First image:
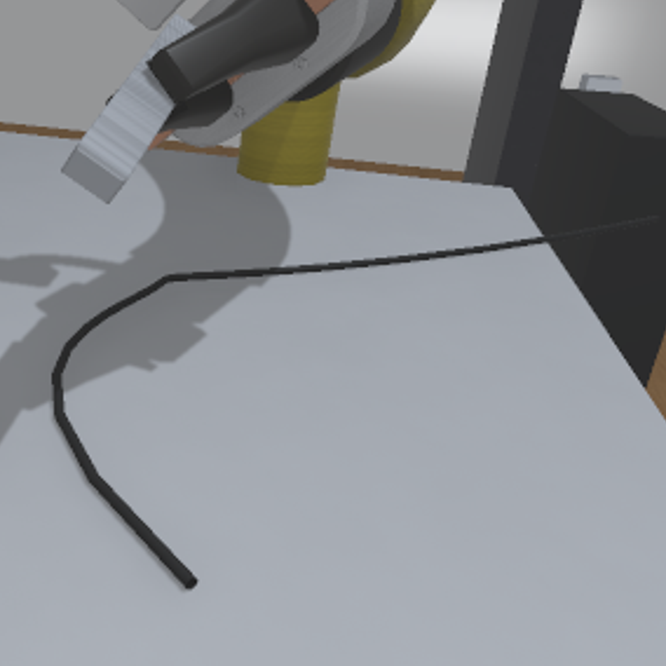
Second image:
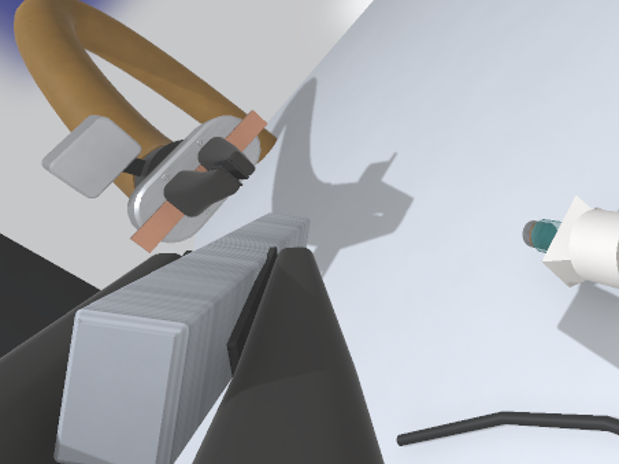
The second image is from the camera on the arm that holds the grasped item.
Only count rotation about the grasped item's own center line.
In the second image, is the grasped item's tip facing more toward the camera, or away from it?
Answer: Away
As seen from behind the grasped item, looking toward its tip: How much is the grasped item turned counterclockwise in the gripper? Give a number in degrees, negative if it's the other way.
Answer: -10.7
